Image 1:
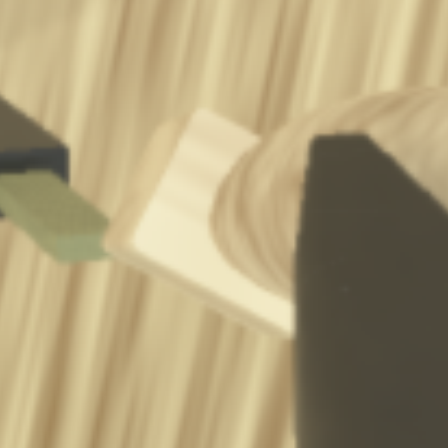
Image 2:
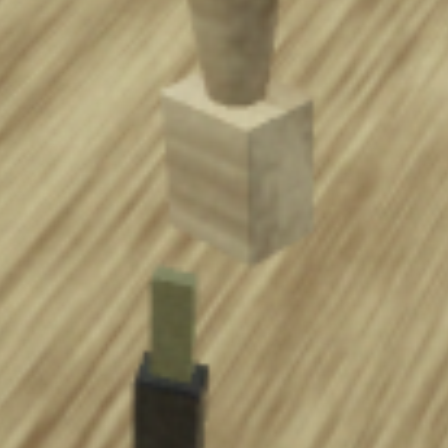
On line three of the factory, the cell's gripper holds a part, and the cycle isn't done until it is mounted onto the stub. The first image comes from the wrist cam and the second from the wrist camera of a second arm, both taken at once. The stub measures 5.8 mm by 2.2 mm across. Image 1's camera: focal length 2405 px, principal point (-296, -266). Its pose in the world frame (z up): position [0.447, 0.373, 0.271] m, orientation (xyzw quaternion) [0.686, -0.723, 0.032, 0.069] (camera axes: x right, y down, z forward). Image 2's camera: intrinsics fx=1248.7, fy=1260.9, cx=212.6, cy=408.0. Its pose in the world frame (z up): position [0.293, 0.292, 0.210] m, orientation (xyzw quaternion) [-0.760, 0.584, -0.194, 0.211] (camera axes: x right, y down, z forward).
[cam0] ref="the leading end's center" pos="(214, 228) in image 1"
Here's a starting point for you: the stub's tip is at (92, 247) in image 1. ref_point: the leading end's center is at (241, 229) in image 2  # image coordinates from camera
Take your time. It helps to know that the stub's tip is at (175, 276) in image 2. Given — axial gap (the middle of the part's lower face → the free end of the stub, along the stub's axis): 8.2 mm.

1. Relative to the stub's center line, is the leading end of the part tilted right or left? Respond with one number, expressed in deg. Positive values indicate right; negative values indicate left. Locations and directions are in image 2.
5.9

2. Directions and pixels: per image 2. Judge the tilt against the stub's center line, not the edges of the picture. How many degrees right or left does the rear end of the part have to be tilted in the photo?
5.9° right.

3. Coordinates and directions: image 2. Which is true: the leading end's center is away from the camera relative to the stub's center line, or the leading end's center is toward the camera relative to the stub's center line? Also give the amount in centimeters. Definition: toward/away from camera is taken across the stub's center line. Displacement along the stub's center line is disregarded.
0.15 cm away

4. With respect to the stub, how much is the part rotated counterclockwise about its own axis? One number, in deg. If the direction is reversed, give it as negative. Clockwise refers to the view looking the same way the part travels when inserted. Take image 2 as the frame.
-31.7

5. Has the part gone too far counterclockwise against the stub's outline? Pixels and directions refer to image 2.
No

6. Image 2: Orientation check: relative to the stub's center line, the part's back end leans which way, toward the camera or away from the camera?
away

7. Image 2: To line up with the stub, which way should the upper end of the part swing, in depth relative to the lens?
Toward the lens
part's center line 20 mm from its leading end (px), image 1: (263, 224)
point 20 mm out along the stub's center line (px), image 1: (174, 318)
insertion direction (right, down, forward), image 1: [-0.14, -0.05, 0.99]
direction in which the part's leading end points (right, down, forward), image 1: [0.03, 0.22, 0.98]
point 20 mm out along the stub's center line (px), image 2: (178, 165)
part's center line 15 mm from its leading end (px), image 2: (237, 117)
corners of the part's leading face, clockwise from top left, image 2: (167, 225), (231, 191), (316, 232), (252, 269)
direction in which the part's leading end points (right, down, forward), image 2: [0.04, 0.77, 0.63]
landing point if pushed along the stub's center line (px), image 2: (236, 271)
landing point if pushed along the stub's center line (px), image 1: (179, 203)

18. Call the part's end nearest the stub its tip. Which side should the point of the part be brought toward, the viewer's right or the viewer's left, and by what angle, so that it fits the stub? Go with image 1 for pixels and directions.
The viewer's left, 9.9°

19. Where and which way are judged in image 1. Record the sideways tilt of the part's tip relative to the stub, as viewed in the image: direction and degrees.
Right, 9.9°
